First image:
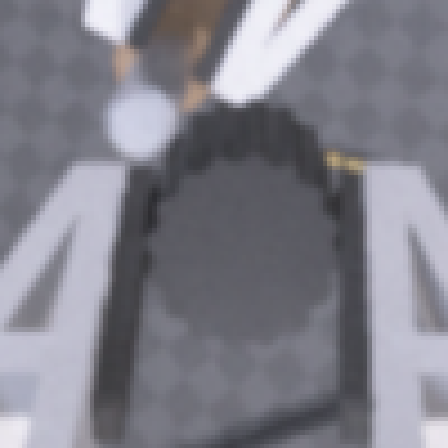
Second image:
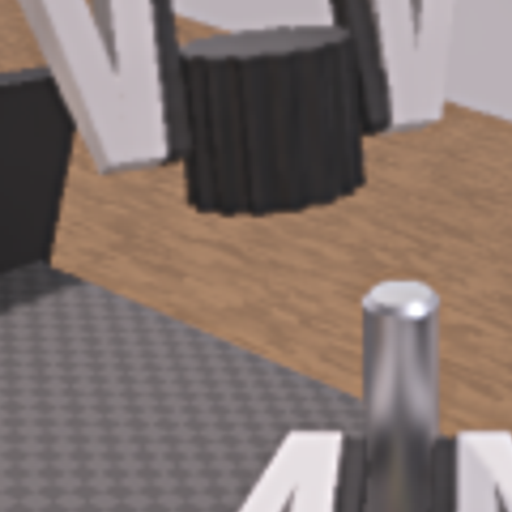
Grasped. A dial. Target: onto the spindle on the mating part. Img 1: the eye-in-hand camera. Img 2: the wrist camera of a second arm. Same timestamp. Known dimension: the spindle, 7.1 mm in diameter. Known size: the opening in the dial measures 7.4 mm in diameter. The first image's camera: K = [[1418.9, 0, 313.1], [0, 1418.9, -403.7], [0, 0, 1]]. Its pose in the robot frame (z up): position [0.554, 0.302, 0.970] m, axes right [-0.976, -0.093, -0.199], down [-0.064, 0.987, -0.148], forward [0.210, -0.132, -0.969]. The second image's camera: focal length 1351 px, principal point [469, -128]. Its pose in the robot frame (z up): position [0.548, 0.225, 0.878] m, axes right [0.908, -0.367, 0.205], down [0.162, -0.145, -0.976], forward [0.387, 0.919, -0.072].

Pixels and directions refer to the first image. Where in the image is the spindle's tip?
[139, 124]
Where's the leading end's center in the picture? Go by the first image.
[245, 182]
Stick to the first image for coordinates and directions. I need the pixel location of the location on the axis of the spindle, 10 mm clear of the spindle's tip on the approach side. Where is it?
[125, 155]
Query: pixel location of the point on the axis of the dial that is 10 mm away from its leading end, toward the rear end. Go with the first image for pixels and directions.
[244, 232]
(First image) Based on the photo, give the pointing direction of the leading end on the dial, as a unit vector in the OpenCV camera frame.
[-0.04, -0.01, 1.00]
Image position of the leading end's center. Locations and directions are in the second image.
[277, 190]
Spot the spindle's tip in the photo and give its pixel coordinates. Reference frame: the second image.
[400, 293]
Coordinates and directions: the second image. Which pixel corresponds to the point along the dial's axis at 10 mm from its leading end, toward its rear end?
[267, 79]
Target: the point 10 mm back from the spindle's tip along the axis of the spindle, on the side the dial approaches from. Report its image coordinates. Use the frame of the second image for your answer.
[400, 188]
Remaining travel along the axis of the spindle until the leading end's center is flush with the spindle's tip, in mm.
10.8 mm
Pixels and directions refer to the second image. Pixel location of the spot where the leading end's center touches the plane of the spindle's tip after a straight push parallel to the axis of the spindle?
[279, 307]
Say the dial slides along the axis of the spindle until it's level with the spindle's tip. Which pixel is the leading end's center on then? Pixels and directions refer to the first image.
[250, 146]
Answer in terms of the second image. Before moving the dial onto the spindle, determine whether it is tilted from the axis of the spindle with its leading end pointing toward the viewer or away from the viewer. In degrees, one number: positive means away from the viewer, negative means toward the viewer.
-4
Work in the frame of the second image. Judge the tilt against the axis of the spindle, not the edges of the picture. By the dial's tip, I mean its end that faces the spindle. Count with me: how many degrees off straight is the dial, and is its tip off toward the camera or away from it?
4 degrees, toward the camera.
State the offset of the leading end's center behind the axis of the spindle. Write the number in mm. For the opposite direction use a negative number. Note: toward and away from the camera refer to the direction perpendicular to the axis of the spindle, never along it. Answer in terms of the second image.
-2.0
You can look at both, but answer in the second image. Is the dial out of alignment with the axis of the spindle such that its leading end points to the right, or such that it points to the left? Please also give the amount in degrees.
right, 4 degrees
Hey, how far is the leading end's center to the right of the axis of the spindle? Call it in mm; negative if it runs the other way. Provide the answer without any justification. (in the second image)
-11.1
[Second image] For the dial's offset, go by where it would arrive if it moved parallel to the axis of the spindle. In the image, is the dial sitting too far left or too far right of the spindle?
Left
